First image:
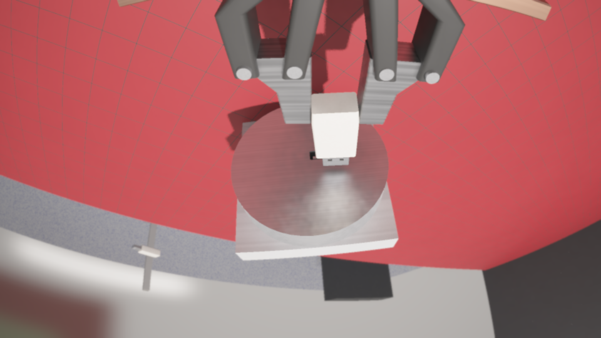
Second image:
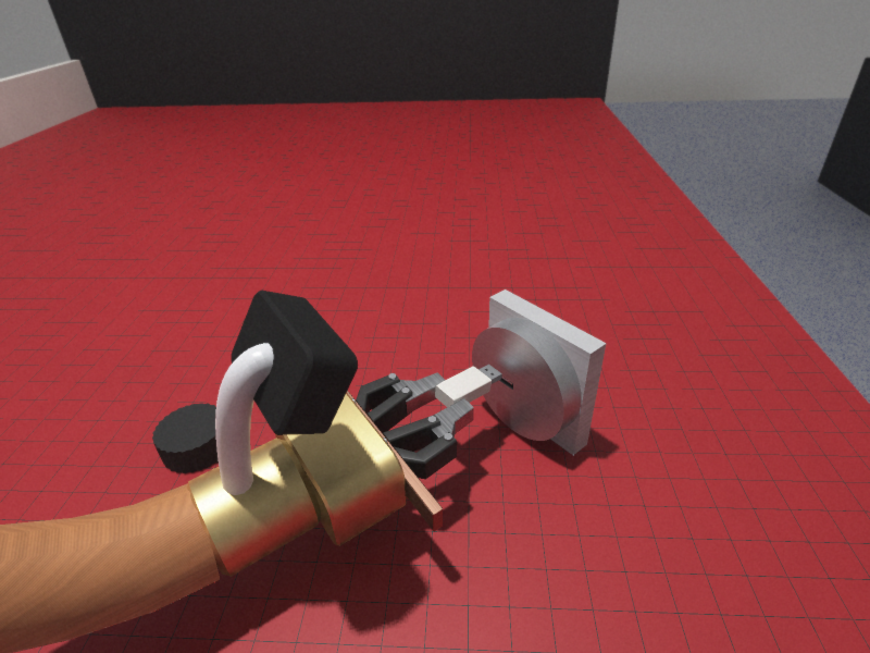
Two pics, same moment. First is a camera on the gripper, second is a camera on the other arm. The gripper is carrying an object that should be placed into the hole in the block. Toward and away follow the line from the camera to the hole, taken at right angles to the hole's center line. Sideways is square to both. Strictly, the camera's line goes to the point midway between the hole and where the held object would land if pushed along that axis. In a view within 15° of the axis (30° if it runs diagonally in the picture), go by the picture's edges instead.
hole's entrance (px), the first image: [322, 154]
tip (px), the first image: [335, 161]
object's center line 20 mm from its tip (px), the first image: [335, 138]
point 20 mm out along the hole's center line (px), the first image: [320, 128]
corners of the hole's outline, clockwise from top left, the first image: [309, 151], [334, 148], [335, 157], [310, 160]
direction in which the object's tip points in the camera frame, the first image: [0.09, 0.44, 0.89]
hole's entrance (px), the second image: [506, 382]
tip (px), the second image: [495, 371]
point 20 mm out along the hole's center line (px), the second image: [483, 396]
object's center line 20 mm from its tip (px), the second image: [472, 383]
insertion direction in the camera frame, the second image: [0.77, -0.38, 0.51]
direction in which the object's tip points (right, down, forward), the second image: [0.76, -0.32, 0.57]
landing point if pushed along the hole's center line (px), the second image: [500, 368]
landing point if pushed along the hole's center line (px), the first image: [335, 166]

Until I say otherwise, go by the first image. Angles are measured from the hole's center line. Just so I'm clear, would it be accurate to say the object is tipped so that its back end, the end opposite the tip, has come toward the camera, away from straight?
Yes

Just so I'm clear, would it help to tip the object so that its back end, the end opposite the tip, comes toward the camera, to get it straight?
No

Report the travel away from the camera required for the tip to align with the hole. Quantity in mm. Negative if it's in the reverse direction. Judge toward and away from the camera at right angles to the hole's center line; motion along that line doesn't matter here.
+7

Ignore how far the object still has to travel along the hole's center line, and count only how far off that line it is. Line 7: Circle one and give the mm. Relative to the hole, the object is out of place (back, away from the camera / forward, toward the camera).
Forward, toward the camera, 7 mm

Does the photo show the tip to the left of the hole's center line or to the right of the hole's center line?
right

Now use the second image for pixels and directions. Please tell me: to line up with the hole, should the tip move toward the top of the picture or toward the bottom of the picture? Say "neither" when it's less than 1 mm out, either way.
down

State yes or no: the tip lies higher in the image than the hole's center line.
yes
